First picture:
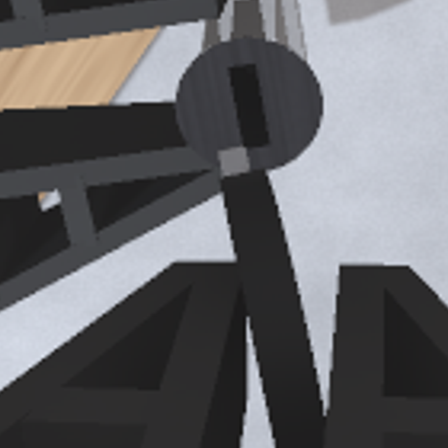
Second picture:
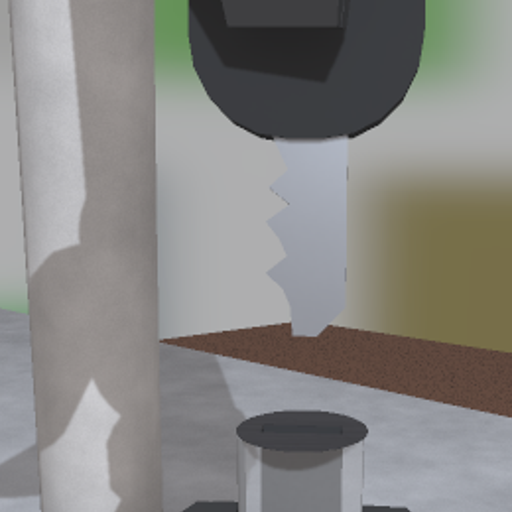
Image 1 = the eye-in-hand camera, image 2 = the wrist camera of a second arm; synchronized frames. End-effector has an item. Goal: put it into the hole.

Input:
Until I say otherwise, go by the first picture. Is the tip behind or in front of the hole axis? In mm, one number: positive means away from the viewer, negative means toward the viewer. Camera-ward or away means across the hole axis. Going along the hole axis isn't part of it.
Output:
0.7
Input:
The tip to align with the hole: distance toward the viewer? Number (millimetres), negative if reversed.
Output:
0.7
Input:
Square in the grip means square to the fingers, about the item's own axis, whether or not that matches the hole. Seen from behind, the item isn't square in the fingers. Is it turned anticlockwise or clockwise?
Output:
anticlockwise
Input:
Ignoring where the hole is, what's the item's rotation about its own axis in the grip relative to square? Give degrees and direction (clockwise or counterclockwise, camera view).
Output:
9° counterclockwise
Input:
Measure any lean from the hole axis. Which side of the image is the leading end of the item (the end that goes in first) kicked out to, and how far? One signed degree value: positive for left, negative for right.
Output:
7°
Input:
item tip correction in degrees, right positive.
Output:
7
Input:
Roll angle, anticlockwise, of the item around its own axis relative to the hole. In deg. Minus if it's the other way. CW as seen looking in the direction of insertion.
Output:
1
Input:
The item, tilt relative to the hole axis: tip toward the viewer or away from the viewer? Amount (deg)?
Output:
away, 2 degrees
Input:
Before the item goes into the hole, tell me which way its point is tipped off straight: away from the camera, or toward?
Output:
Away
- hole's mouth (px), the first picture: (249, 106)
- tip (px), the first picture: (232, 160)
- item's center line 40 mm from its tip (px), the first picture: (297, 423)
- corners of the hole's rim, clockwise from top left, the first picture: (227, 67), (255, 62), (270, 145), (243, 149)
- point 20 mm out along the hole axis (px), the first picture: (244, 203)
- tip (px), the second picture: (305, 335)
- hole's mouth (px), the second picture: (302, 429)
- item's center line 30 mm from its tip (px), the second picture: (306, 34)
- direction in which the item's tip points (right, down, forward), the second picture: [-0.01, 0.99, 0.12]
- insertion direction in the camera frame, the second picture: [-0.01, 0.97, 0.25]
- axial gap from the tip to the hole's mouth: 10.7 mm
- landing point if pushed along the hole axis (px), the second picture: (304, 433)
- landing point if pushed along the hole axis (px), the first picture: (236, 112)
